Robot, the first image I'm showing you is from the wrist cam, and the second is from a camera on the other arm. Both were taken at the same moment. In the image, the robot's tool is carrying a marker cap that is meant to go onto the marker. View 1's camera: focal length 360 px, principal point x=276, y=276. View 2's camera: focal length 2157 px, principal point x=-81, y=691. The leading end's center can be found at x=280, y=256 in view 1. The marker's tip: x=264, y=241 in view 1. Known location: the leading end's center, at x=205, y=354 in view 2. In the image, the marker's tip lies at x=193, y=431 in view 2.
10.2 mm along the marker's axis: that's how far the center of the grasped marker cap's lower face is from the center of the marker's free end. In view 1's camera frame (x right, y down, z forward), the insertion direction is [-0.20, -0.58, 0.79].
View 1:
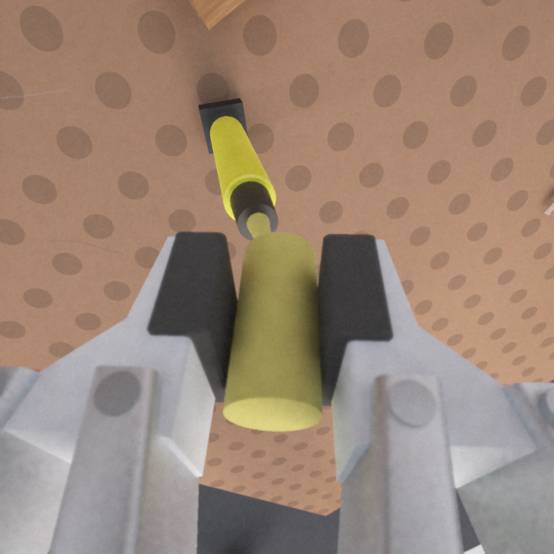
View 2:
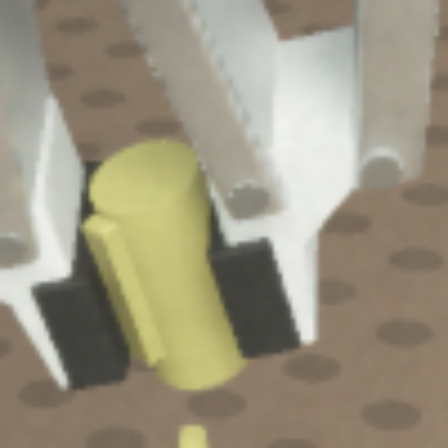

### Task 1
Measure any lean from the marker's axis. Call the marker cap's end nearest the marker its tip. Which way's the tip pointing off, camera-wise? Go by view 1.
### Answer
Toward the camera.

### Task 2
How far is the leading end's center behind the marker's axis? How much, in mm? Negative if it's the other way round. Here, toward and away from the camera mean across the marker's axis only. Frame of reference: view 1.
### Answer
-1.9
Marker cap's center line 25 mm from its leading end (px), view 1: x=274, y=385
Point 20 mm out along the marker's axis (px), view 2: x=194, y=293
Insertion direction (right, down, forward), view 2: [0.07, 0.80, 0.60]
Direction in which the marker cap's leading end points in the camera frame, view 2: [0.35, 0.61, 0.71]
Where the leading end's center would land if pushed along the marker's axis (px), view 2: x=204, y=422
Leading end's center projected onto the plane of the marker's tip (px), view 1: x=270, y=231

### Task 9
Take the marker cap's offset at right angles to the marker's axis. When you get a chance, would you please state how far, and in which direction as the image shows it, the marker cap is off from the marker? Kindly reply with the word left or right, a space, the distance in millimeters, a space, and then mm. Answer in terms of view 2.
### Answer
right 1.5 mm

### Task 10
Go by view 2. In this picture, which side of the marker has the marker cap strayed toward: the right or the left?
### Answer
It has strayed toward the right.
